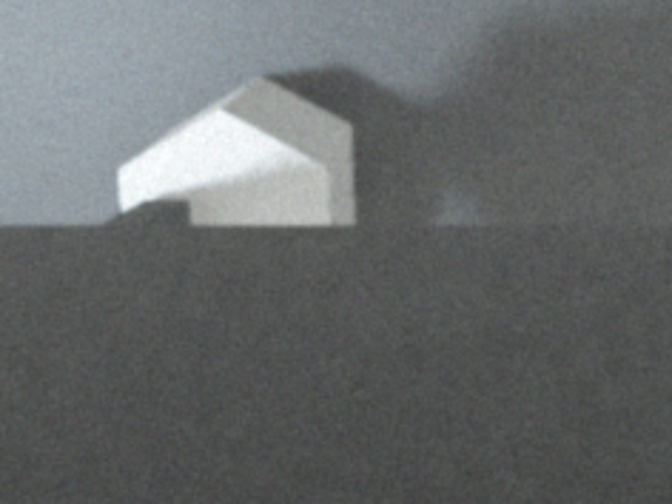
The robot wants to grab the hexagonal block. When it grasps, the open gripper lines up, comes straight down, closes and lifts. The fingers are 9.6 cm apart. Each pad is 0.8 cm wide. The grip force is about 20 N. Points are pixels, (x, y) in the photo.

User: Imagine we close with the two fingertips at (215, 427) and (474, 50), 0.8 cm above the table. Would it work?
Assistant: No.
